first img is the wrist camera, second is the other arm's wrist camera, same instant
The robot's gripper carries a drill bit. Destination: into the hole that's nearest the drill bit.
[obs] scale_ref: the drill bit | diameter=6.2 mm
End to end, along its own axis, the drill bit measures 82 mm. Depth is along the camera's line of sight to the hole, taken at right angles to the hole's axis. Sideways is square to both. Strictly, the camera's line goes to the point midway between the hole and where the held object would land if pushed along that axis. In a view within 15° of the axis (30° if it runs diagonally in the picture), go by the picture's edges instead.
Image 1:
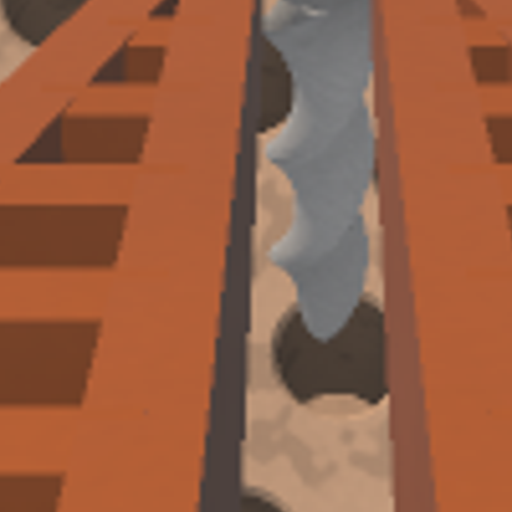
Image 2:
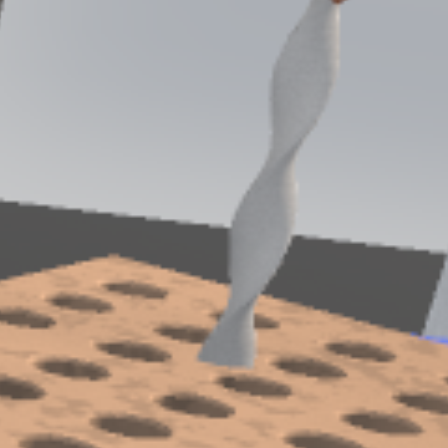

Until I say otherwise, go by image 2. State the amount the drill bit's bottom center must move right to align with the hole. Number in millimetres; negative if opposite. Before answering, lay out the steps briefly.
Bottom at [224, 363], hole at [192, 404]
Gap along the axis ≈ 4.6 mm
Pushed straight in, it lands at [213, 404]
Its miss has a component of 20.6 px right
Scale that way ≈ 9.75 px/mm
Offset = 20.6 / 9.75 = 2.1 mm
Final answer: -2.1
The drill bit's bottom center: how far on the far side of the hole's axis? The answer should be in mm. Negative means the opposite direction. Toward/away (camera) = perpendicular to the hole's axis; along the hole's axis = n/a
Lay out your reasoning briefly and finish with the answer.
Image 2: bottom at [224, 363], hole at [192, 404]
Image 1: bottom at [318, 294], hole at [339, 352]
Let g be the gap along the axis, d the offset away from image 2's camera, and s the offset to the right in image 2
s ≈ 2.1 mm
In image 2 it looks 4.8 mm out along the axis: 0.97 g + 0.24 d = 4.8
In image 1 it looks -1.4 mm across the axis (right is positive): -1.0 d + 0.05 s = -1.4
Solving: g = 4.6 mm, d = 1.5 mm
Final answer: 1.5
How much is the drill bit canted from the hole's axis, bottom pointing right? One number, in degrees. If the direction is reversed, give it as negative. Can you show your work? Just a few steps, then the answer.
Bottom at [224, 363]
30 mm back along its center line: [305, 73]
If it were straight, that would be at [304, 73]
The difference has a component of 0.4 px right
At about 10.4 px/mm, that's 0.4 / 10.4 = 0.0 mm
Its rear end leans asin(0.0 / 30) = 0° that way
Final answer: 0
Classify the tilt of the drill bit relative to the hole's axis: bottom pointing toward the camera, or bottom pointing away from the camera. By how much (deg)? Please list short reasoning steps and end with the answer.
If it were straight, the drill bit would be seen about 77° from end-on
It's seen about 77° from end-on
Its rear end leans 77 - 77 = 0°
Final answer: 0°
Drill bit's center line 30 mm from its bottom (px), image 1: [319, 93]
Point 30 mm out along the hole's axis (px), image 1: [344, 166]
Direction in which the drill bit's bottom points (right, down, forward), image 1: [0.00, 0.54, 0.84]
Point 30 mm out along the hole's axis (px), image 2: [269, 118]
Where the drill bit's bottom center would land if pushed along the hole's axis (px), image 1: [318, 319]
